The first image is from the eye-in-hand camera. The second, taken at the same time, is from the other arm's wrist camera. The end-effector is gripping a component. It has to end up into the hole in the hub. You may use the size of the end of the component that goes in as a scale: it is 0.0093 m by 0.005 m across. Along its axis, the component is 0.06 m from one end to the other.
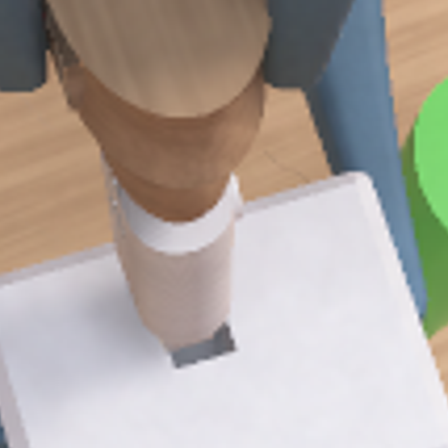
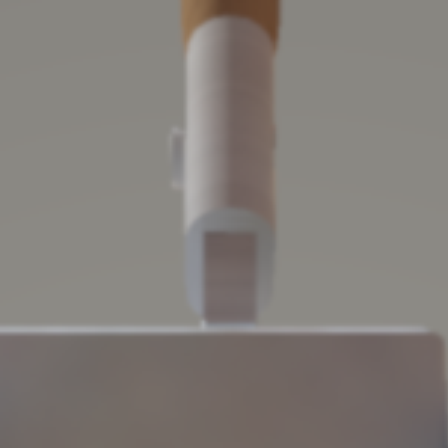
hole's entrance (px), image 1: (190, 310)
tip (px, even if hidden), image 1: (174, 302)
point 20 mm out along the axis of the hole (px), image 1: (186, 231)
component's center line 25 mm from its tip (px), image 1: (167, 197)
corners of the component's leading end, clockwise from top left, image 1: (136, 268), (183, 253), (212, 337), (165, 352)
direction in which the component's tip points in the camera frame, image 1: [0.00, 0.17, 0.99]
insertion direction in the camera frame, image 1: [0.00, 0.17, 0.99]
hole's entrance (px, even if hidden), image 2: (213, 385)
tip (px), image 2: (229, 355)
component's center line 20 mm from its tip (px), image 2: (230, 180)
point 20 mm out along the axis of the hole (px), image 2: (214, 208)
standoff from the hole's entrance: 3.2 mm
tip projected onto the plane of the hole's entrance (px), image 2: (229, 384)
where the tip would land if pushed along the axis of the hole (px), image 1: (175, 314)

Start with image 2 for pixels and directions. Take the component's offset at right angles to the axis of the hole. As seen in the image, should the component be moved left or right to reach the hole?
Left

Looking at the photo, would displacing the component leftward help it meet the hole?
Yes
